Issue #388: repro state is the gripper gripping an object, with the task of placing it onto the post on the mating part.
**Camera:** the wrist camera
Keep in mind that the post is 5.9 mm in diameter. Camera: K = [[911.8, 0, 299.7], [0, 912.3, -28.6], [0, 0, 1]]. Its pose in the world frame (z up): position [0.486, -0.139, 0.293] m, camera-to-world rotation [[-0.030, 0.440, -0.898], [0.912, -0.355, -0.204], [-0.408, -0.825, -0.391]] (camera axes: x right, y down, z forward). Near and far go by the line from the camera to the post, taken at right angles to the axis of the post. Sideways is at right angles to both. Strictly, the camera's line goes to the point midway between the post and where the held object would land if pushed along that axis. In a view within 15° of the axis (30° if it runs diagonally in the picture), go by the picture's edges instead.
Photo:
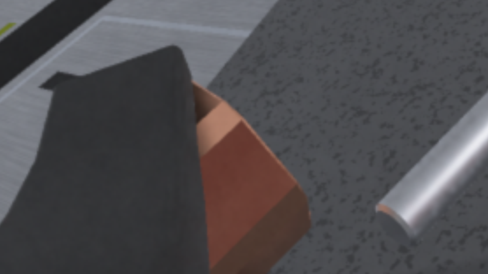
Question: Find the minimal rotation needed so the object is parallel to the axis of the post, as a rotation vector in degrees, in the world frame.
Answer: [-4, -3, 5]
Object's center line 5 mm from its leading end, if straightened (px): (214, 177)
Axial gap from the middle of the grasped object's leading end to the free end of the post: 4 mm
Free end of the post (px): (392, 228)

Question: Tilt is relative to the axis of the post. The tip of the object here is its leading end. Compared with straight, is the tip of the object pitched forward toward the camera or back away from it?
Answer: The tip is pitched forward toward the camera.
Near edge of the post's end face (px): (400, 224)

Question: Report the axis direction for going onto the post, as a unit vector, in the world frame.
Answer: [-0.67, 0.74, 0.00]

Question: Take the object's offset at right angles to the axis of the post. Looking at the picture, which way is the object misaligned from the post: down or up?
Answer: Up

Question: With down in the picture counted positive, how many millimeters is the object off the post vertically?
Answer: -17 mm
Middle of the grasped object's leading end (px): (245, 149)
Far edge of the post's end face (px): (386, 232)
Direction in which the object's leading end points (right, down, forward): [0.70, -0.62, 0.35]
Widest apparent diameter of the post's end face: 47 px
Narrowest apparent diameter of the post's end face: 16 px
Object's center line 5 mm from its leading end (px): (214, 179)

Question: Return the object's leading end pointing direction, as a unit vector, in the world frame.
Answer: [-0.60, 0.79, 0.09]

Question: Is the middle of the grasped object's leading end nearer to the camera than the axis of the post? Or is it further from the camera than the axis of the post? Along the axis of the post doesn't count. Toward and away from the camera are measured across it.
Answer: Further

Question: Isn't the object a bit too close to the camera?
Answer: No
